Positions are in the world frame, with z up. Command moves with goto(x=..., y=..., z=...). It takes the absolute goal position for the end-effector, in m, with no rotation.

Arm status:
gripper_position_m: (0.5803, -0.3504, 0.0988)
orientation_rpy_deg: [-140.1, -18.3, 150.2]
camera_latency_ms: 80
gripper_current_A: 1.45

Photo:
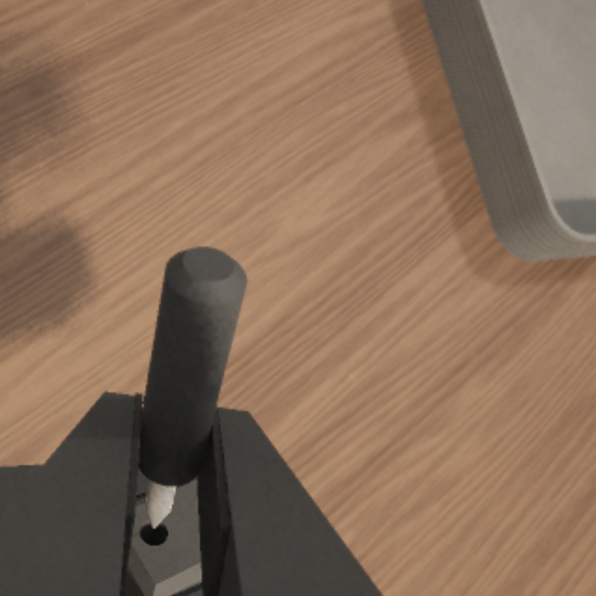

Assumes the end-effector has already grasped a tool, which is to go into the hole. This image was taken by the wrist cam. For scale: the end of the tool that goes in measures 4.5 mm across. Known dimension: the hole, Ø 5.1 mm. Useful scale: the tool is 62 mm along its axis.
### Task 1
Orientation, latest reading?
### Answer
[-140.1, -18.3, 150.2]
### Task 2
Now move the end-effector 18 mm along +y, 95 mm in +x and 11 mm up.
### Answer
goto(x=0.6753, y=-0.3324, z=0.1098)
